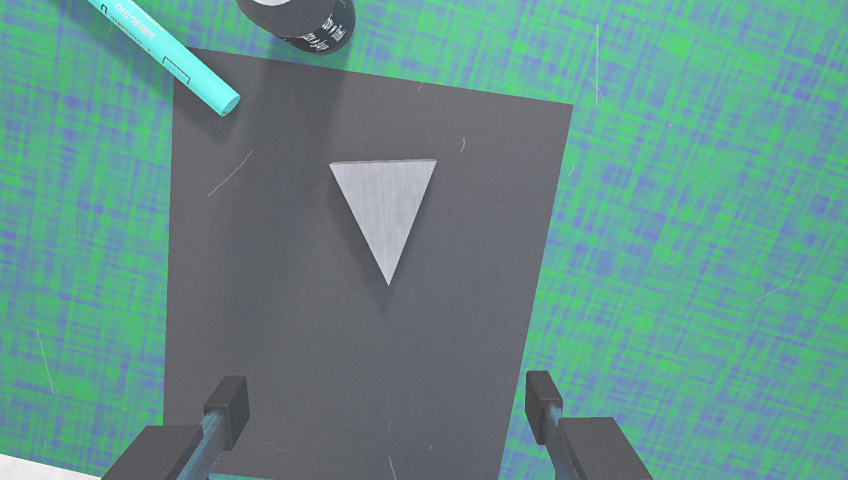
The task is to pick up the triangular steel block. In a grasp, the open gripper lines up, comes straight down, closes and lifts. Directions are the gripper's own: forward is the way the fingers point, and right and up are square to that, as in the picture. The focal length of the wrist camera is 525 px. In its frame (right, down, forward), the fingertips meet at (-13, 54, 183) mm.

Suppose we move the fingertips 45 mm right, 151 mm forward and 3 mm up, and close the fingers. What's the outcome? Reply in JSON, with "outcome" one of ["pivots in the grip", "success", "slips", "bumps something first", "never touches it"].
{"outcome": "bumps something first"}
